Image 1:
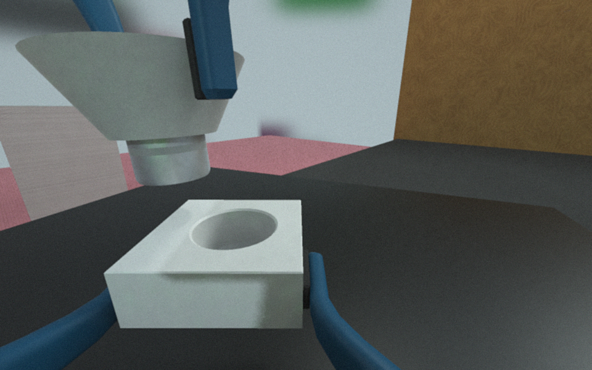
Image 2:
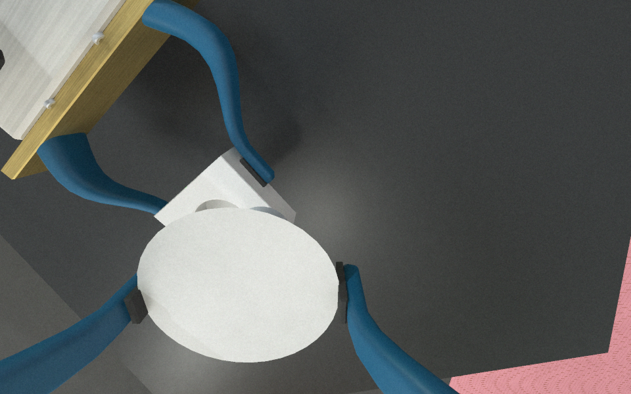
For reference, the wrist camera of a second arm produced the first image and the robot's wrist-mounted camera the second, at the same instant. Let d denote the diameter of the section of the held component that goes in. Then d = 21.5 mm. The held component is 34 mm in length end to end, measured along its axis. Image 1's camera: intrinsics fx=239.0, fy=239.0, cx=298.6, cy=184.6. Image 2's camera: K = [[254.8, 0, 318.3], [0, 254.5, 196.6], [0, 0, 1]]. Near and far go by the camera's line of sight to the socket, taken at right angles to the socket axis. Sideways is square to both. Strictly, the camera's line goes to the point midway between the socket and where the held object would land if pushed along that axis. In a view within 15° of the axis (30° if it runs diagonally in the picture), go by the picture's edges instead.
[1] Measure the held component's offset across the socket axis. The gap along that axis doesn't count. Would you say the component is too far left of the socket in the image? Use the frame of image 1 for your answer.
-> Yes

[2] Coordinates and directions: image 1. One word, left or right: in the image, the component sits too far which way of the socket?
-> left

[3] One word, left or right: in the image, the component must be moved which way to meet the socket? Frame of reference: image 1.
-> right

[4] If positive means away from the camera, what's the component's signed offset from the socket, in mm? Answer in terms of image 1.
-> +16.8 mm

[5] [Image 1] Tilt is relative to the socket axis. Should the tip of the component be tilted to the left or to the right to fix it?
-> The tip should be tilted to the left.

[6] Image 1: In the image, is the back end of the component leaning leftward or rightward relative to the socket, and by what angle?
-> Leftward, 2°

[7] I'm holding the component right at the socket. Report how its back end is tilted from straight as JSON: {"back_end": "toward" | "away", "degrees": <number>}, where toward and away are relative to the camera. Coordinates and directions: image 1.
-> {"back_end": "away", "degrees": 2}
